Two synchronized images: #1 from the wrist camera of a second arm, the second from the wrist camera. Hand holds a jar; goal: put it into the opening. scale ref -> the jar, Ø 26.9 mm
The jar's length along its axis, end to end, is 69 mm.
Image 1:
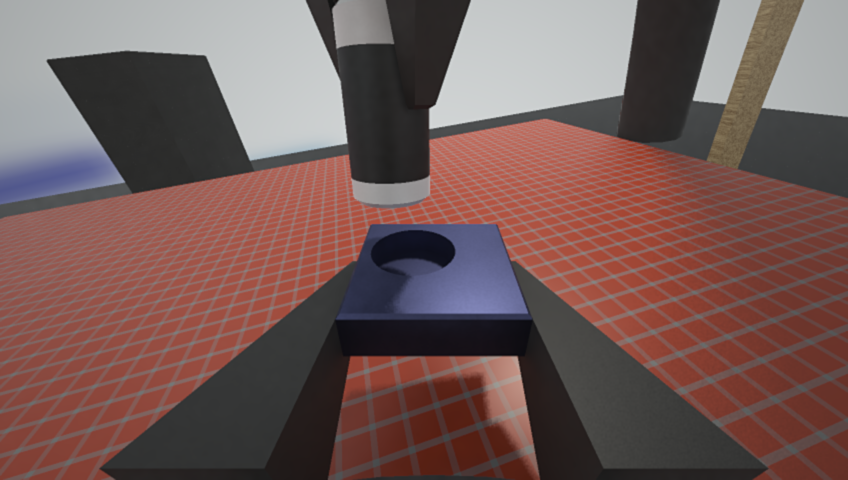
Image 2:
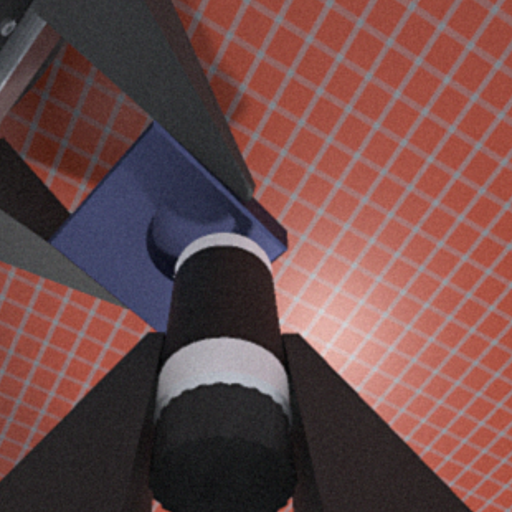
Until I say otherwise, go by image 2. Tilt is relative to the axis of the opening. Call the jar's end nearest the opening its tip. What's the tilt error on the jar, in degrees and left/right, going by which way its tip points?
6.1° left

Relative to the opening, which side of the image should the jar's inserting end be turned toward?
Right

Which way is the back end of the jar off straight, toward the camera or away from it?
Away from the camera, by 3.0°.

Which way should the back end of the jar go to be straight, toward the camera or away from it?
Toward the camera, by 3.0°.

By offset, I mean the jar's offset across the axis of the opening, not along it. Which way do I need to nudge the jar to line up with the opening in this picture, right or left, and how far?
Left, 10 mm

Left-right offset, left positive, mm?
-10 mm
